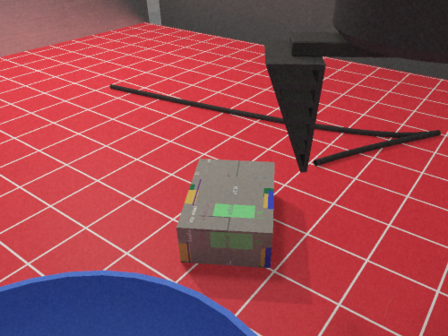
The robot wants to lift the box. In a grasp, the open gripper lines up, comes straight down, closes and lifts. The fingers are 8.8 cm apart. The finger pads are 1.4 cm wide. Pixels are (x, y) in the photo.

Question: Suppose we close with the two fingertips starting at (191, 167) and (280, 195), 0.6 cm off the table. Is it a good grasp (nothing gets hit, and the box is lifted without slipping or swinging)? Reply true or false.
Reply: false
